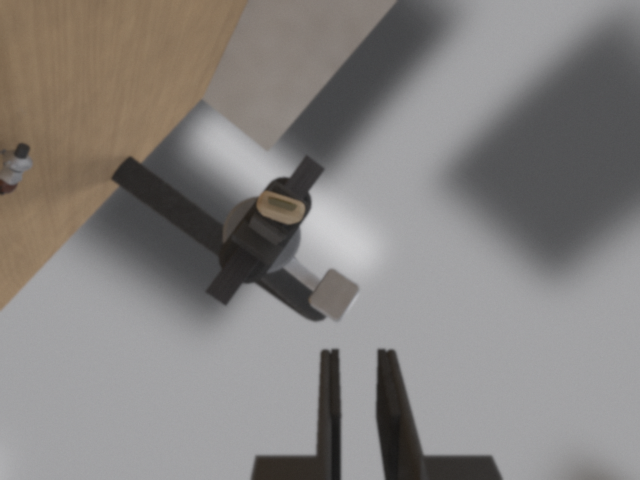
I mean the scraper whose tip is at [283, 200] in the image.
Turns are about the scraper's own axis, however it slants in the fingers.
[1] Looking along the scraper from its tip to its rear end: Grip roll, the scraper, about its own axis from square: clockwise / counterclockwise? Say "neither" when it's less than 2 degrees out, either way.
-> Counterclockwise
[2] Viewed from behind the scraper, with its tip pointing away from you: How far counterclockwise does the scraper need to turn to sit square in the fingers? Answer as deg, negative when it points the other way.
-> 19
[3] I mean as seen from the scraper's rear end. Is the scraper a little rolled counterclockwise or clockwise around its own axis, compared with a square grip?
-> Clockwise
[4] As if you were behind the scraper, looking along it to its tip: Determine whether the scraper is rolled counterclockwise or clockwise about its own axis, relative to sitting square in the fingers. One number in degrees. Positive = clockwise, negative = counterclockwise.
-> 19
